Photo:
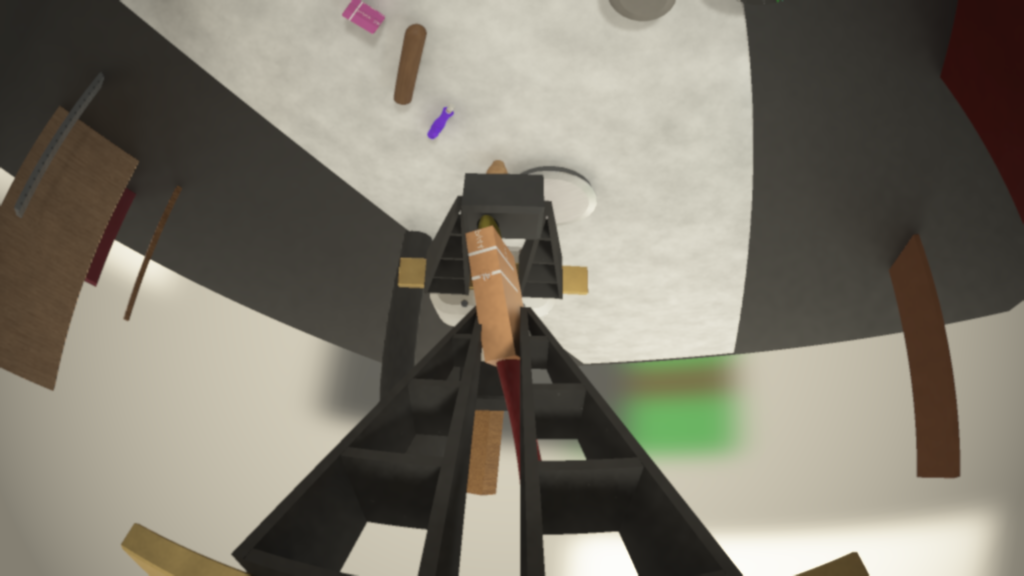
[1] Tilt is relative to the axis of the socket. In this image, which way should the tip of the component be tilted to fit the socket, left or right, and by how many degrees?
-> Right, 11.5 degrees
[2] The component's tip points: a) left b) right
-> a
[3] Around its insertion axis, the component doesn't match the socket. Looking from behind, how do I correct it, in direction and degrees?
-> Clockwise by 15.9°
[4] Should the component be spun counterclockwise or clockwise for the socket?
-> Clockwise
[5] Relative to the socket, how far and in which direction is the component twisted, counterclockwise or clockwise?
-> It's twisted 15.9° counterclockwise.
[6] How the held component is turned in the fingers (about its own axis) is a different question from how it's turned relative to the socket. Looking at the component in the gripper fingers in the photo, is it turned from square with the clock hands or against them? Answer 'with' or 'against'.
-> against
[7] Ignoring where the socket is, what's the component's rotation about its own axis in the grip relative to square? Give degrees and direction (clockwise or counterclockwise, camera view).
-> 15.6° counterclockwise
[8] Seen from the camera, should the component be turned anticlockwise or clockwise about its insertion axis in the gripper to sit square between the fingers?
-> Clockwise
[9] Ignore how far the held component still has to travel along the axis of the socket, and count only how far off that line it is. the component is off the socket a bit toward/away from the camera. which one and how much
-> toward, 4.9 mm
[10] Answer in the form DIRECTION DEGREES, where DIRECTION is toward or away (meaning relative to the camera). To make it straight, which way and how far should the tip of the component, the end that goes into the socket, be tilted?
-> away 2.5
